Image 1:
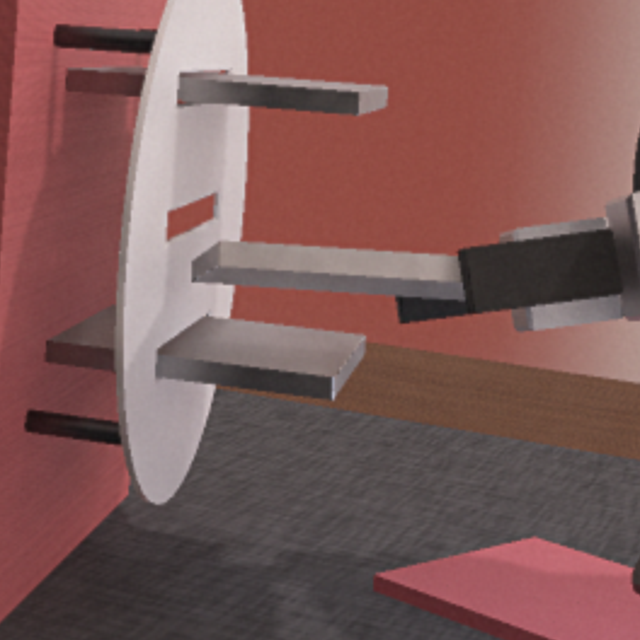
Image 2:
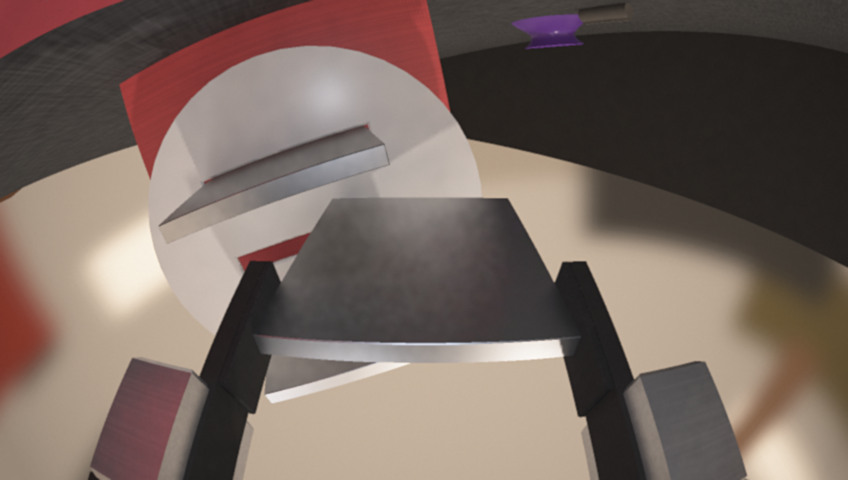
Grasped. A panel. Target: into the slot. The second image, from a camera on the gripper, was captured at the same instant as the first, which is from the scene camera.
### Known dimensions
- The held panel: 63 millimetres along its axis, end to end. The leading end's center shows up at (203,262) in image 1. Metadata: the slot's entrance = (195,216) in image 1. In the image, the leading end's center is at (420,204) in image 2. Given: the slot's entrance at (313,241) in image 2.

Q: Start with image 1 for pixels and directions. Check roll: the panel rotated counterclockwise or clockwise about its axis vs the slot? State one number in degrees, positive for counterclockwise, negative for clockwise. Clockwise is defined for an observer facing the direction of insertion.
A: -12

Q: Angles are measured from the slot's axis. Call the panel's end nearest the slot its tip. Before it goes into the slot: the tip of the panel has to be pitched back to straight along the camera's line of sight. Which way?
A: Away from the lens

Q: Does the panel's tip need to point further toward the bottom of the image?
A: No

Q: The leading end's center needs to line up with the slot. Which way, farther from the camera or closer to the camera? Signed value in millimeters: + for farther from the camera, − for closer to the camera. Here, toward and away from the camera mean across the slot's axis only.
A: 37.4

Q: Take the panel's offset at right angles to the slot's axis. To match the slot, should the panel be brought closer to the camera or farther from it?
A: Farther
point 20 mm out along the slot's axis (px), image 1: (282,225)
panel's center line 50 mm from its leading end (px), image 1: (445,278)
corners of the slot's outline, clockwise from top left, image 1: (168,213), (221,192), (219,219), (165,244)
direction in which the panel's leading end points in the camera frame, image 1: [-1.00, -0.07, 0.02]
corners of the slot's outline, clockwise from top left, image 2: (236,258), (390,207), (394,224), (244,273)
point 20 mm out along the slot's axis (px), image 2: (311,268)
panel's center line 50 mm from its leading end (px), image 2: (416,304)
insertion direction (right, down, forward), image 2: [-0.27, -0.41, 0.87]
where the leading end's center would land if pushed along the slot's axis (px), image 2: (412,195)
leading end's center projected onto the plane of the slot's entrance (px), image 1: (156,257)
